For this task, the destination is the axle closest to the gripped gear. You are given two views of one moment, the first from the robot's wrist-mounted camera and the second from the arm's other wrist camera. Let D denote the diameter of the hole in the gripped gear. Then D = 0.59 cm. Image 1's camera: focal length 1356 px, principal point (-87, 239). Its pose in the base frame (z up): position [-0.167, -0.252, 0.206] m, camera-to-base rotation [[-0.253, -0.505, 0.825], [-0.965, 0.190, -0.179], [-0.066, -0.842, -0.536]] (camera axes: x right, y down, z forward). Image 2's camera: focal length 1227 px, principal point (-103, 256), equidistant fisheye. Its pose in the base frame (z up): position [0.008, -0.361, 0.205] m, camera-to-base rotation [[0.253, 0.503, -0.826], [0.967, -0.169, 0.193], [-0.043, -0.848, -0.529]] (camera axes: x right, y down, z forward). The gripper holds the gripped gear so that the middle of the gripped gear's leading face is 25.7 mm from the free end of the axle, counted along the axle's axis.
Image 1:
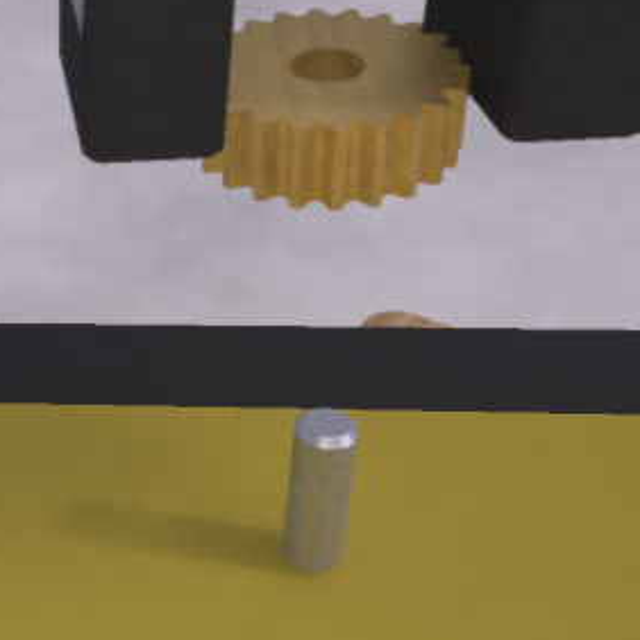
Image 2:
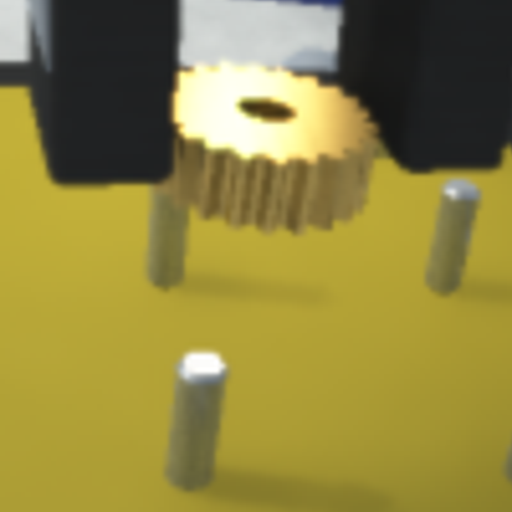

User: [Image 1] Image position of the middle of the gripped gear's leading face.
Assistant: (322, 140)
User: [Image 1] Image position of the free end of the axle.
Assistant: (327, 422)
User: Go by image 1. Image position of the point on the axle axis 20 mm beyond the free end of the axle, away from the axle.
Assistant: (351, 234)
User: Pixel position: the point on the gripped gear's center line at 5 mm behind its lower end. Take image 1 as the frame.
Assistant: (325, 87)
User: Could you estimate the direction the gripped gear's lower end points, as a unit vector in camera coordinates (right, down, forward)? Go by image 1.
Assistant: [0.12, 0.83, 0.55]
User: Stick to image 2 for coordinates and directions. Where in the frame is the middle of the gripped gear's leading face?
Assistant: (255, 178)
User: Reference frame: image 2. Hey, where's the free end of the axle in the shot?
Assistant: (203, 363)
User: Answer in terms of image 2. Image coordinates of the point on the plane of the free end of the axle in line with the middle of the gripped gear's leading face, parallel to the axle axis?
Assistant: (227, 395)
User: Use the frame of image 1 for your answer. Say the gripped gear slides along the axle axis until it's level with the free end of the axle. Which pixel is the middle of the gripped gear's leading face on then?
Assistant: (296, 383)
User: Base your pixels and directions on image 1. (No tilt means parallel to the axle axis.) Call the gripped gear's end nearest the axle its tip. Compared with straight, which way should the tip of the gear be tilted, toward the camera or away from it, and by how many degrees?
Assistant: Toward the camera, 2°
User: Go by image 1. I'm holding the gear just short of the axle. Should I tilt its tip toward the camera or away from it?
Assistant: Toward the camera.
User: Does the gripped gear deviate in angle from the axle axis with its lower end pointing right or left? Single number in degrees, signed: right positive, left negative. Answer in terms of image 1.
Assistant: +3
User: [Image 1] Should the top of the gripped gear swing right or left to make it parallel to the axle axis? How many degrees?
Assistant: right, 3°
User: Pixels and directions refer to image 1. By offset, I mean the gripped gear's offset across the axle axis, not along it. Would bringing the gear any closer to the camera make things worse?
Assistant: No
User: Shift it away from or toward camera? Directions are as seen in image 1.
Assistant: Toward
